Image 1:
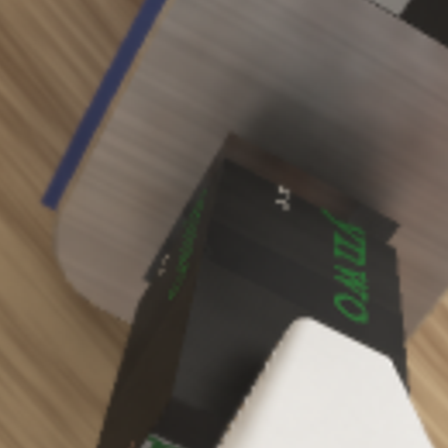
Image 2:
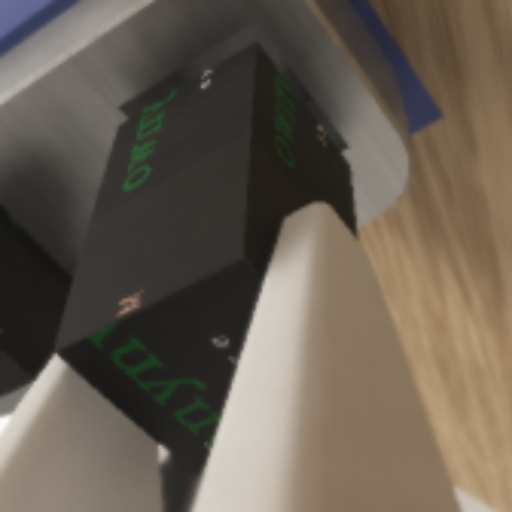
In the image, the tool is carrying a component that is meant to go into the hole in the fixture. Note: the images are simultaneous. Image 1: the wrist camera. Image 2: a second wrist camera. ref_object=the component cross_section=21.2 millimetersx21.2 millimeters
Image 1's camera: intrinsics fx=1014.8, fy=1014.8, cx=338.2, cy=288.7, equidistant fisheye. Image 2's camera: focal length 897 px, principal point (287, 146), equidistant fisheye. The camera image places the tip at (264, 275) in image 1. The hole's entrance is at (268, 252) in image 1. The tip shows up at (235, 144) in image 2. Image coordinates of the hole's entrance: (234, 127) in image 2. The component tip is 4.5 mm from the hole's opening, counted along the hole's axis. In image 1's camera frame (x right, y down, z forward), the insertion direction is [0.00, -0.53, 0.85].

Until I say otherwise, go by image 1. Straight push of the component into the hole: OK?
Yes. It's lined up and straight, so slide it straight in.
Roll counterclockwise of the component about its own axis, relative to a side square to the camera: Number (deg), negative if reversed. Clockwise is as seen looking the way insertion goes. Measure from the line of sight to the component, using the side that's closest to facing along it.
-23.4
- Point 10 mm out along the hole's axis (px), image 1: (262, 299)
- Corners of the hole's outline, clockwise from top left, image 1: (230, 131), (401, 224), (302, 358), (142, 279)
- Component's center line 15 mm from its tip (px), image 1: (254, 354)
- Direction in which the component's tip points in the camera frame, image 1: [0.00, -0.54, 0.84]
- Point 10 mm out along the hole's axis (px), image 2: (230, 170)
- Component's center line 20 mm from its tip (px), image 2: (226, 243)
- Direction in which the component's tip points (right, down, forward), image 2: [0.00, -0.54, 0.84]
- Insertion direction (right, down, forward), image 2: [0.00, -0.54, 0.84]
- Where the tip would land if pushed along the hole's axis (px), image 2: (237, 126)
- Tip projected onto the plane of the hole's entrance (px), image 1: (266, 254)
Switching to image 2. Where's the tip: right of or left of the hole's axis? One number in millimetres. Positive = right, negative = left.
+0.3
